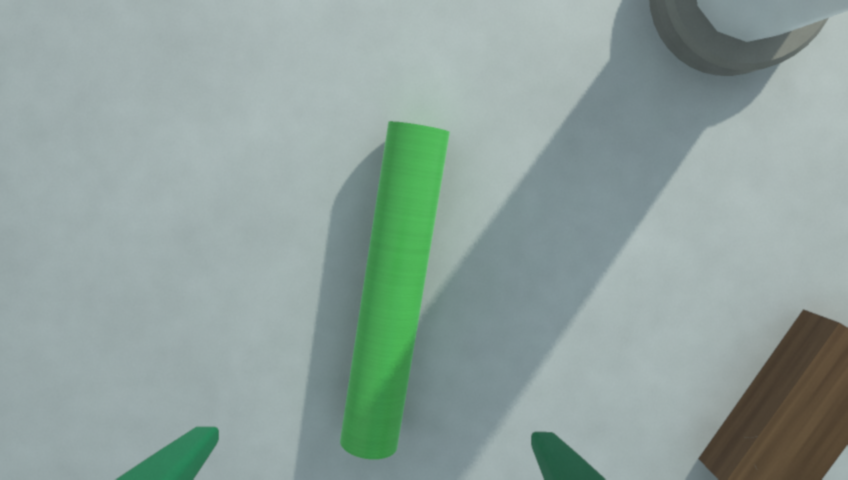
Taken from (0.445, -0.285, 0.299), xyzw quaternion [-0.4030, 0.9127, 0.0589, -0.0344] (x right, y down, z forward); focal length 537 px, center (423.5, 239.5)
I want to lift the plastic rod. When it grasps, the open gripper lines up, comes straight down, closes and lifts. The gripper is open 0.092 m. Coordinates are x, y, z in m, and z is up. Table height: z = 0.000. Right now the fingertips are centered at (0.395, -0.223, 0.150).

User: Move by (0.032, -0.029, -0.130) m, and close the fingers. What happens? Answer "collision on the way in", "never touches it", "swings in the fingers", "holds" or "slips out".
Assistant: holds

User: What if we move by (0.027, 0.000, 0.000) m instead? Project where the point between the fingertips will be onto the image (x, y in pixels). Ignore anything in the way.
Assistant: (312, 372)

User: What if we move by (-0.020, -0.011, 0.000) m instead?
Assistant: (449, 459)

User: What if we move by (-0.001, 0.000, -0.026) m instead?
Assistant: (383, 400)

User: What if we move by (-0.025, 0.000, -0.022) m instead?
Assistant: (430, 455)
